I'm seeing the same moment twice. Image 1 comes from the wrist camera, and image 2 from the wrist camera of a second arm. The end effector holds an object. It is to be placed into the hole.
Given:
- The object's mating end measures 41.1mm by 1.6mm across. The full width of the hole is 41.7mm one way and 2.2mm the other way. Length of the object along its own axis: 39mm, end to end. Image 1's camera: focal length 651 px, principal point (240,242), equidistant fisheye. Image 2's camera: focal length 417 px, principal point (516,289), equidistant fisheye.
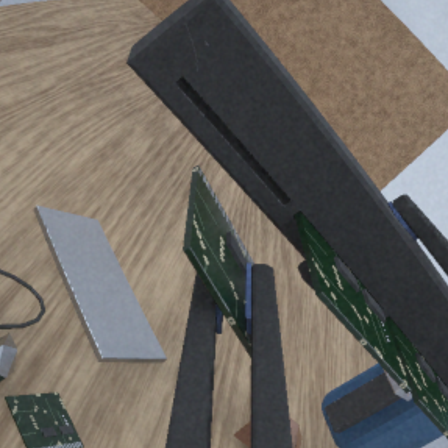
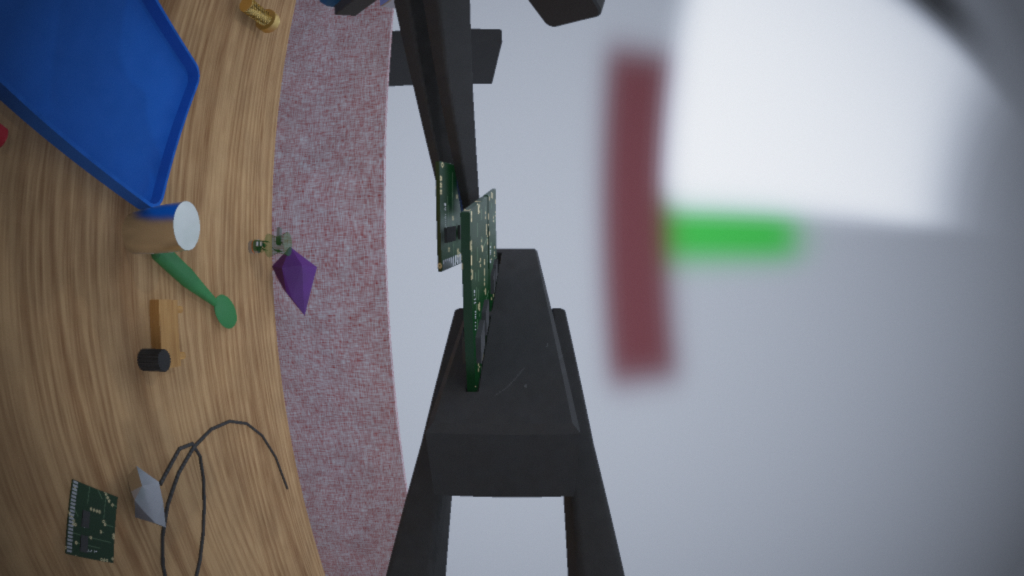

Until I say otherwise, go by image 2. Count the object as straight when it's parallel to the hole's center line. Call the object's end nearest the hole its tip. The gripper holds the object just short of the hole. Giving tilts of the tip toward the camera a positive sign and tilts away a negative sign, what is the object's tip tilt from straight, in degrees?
+4°
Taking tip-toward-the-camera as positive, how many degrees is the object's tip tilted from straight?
4 degrees
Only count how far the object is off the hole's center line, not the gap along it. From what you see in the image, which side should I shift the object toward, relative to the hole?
The right
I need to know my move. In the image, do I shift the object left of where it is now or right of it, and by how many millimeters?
Right of it, 16.1 mm
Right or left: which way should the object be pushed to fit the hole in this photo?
It should be pushed to the right.
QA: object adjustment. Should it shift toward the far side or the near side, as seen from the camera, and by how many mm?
Far side, 16.2 mm
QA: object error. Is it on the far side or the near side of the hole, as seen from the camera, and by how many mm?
Near side, 16.2 mm
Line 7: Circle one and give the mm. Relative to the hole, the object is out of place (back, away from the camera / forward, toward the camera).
Forward, toward the camera, 16.2 mm
